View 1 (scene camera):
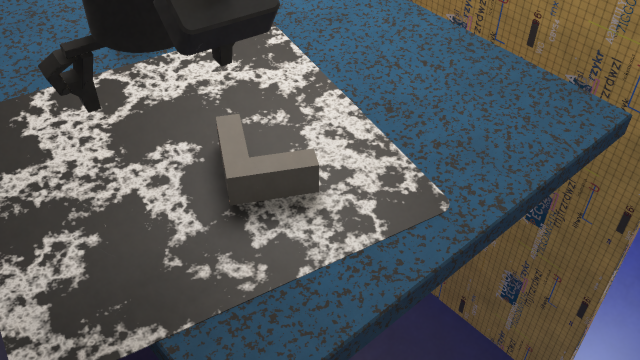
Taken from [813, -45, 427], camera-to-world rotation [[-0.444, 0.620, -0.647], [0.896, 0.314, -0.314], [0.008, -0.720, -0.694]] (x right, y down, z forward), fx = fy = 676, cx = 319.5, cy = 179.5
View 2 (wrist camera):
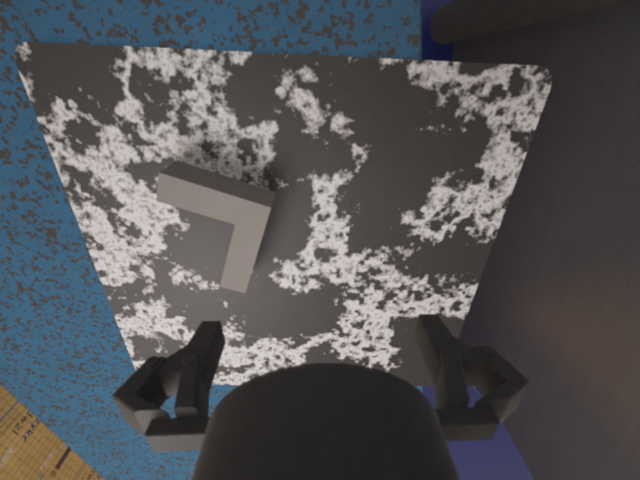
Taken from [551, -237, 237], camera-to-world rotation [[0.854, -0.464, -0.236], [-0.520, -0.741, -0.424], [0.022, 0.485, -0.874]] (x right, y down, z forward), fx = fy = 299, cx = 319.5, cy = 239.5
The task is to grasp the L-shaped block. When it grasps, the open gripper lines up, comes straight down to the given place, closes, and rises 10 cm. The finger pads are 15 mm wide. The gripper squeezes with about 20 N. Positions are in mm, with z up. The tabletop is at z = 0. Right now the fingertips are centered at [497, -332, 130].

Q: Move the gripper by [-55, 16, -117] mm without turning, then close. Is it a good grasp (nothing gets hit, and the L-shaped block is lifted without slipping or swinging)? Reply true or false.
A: true
